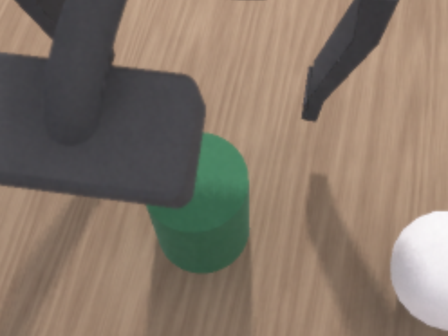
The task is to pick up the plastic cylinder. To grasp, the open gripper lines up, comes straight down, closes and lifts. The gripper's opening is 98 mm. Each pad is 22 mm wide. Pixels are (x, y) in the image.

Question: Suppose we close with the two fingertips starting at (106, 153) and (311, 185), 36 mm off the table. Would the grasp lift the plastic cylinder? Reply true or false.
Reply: true
